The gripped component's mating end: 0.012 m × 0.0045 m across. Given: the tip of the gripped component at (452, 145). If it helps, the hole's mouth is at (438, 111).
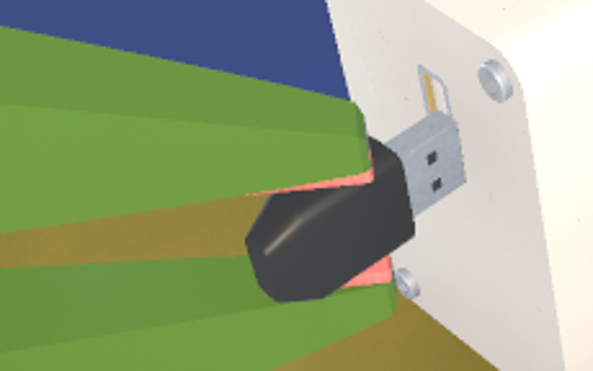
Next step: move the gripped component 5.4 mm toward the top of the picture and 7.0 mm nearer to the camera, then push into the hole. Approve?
No. That move goes the wrong way. Tilt the gripped component's tail end 3° toward the top of the picture and 3° further from the camera, pivoting on its tip. Twist it 4° anticlockwise, as seen from its tail end. Move the gripped component 5.4 mm toward the top of the picture and 7.0 mm further from the camera. Then slide it straight in.
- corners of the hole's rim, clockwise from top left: (421, 70), (442, 84), (455, 152), (435, 137)
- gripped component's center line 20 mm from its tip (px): (350, 213)
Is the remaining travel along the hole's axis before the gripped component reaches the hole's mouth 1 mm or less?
no
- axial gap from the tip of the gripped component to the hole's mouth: 4.0 mm
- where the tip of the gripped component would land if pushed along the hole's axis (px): (473, 134)
